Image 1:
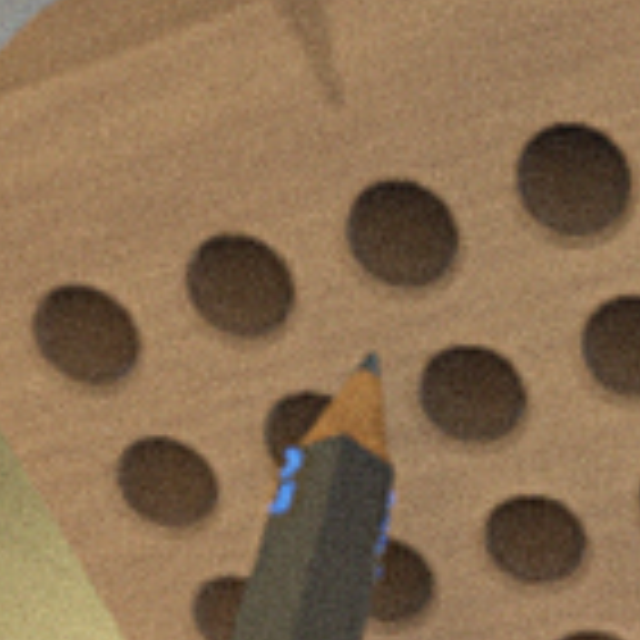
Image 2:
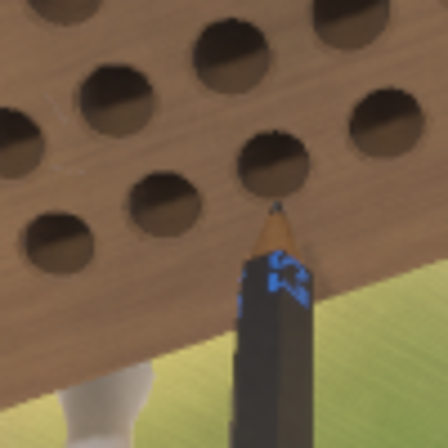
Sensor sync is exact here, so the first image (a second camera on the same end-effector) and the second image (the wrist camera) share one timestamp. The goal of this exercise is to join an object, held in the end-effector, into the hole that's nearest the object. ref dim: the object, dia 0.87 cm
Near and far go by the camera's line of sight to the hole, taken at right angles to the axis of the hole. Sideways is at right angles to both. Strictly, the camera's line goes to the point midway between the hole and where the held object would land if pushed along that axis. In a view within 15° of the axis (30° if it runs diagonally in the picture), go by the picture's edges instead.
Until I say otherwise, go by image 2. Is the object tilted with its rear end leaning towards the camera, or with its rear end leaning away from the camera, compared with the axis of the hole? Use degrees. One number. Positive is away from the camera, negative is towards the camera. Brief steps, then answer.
Leading end at [277, 204]
30 mm back along its center line: [273, 341]
If it were straight, that would be at [292, 350]
The difference has a component of 9.8 px towards the camera
At about 8.15 px/mm, that's 9.8 / 8.15 = 1.2 mm
Its rear end leans asin(1.2 / 30) = 2° that way, so its leading end points away from the camera
Final answer: -2
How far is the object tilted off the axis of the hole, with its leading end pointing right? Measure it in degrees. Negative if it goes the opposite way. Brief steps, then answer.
Leading end at [277, 204]
30 mm back along its center line: [273, 341]
If it were straight, that would be at [292, 350]
The difference has a component of 18.1 px left
At about 9.68 px/mm, that's 18.1 / 9.68 = 1.9 mm
Its rear end leans asin(1.9 / 30) = 4° that way, so its leading end points right
Final answer: 4
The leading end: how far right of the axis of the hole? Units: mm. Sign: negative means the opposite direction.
-0.1
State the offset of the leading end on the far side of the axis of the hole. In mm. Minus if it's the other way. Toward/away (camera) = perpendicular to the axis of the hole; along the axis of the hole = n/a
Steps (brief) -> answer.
Image 2: leading end at [277, 204], hole at [274, 169]
Image 1: leading end at [372, 356], hole at [400, 238]
Let g be the gap along the axis, d the offset away from image 2's camera, and s the offset to the right in image 2
s ≈ -0.1 mm
In image 2 it looks 4.0 mm out along the axis: 0.47 g + 0.88 d = 4.0
In image 1 it looks 8.8 mm out along the axis: 0.44 g - 0.76 d + 0.47 s = 8.8
Solving: g = 14.5 mm, d = -3.2 mm
Final answer: -3.2
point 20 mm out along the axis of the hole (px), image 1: [349, 351]
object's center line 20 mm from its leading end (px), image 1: [336, 497]
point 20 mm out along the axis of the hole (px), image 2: [282, 252]
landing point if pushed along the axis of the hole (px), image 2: [271, 145]
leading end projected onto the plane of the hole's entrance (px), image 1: [406, 275]
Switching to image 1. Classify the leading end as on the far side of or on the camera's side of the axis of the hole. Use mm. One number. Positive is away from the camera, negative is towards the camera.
2.7
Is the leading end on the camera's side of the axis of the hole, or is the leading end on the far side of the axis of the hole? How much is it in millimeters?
2.7 mm to the far side
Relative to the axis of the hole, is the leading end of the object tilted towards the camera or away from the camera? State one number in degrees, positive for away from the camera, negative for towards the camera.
0
